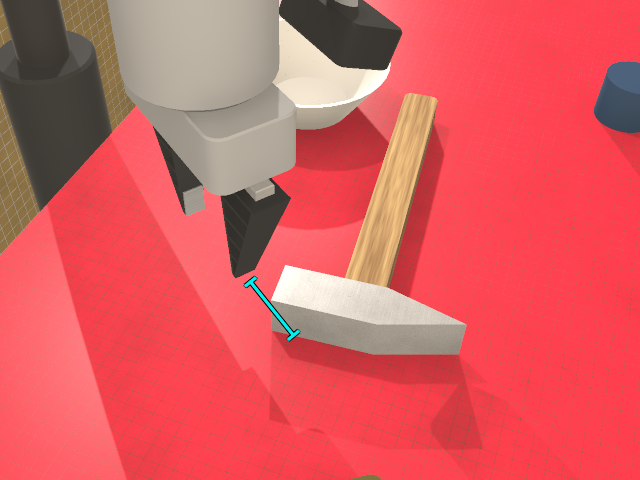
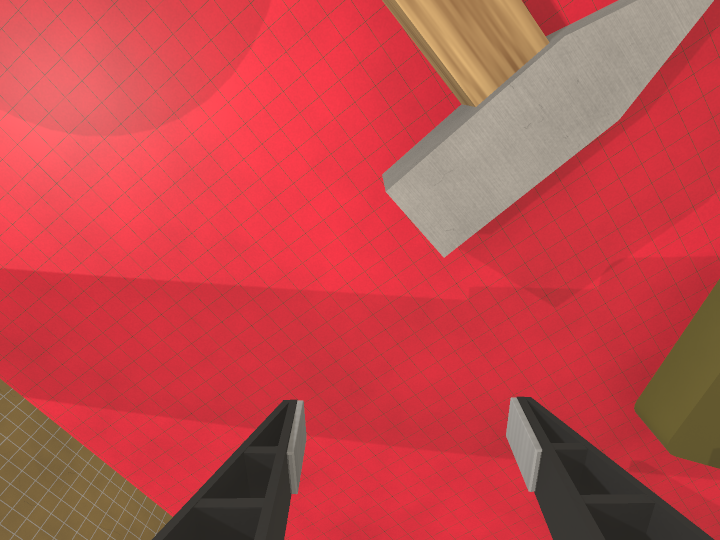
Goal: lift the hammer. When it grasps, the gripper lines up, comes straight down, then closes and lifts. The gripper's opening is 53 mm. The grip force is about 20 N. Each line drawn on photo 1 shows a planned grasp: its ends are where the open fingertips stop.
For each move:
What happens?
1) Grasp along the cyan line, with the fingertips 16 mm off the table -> It slips out as the fingers close.
